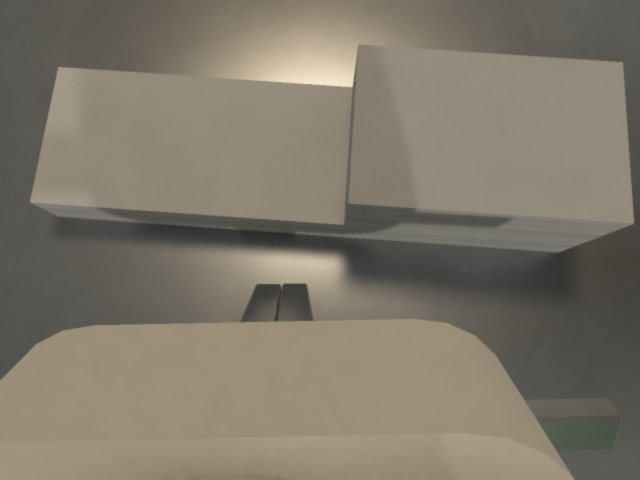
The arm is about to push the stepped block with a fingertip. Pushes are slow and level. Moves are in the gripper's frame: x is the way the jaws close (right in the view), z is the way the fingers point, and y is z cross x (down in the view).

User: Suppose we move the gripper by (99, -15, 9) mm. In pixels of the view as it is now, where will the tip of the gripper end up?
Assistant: (615, 245)

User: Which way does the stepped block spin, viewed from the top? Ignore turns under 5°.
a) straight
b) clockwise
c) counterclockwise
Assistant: a
